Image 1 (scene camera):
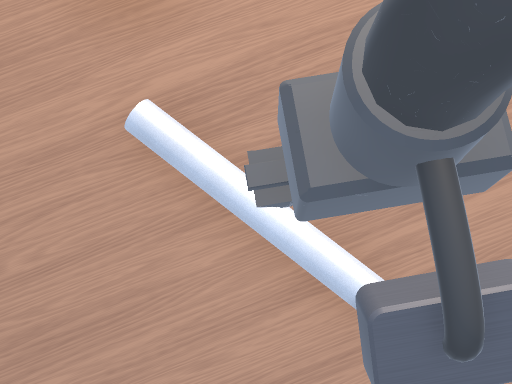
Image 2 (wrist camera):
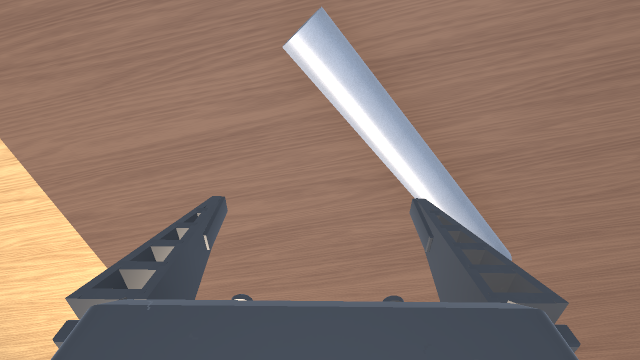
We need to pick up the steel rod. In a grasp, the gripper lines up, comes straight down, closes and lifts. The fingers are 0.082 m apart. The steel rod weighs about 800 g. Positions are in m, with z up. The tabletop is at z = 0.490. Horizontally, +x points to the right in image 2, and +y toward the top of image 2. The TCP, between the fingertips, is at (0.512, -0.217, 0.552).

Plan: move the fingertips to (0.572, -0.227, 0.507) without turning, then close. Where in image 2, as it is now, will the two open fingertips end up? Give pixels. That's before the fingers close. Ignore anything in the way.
(350, 172) and (489, 174)

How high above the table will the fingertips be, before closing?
0.017 m

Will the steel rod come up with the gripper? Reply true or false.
false

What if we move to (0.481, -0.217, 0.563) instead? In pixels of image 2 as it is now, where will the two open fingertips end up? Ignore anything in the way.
(142, 219) and (340, 221)

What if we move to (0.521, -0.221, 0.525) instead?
(258, 181) and (413, 182)

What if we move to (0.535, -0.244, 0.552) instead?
(281, 249) and (447, 250)

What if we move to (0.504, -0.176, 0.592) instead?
(127, 165) and (440, 168)

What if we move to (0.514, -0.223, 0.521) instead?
(245, 179) and (396, 180)

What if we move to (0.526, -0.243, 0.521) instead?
(272, 209) and (414, 210)

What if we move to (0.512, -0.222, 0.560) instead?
(223, 225) and (413, 227)
